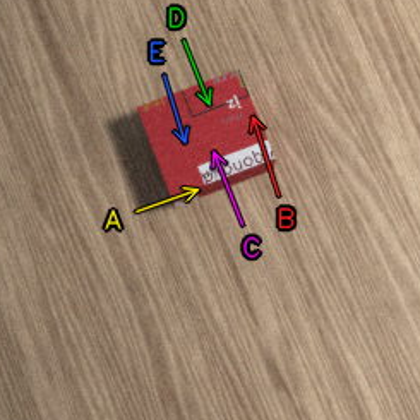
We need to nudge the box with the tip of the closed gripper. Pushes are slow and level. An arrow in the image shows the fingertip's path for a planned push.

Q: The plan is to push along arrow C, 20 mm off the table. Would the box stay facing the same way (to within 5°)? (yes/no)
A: yes
